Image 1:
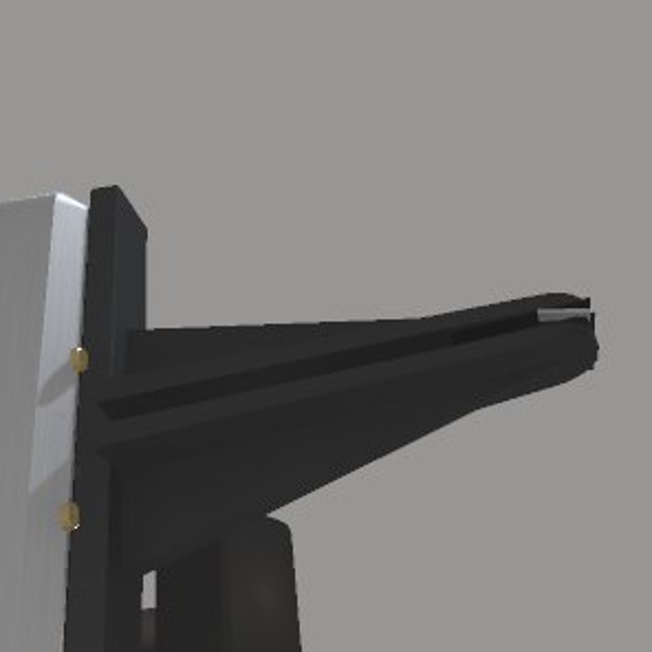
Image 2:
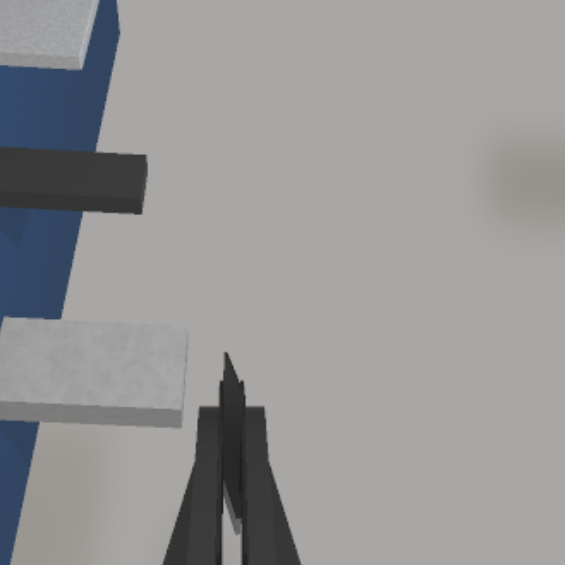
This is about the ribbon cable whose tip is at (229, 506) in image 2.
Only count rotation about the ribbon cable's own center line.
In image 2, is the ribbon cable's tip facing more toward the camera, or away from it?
away

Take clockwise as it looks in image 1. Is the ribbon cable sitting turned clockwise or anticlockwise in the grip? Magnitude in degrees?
16.8 deg clockwise
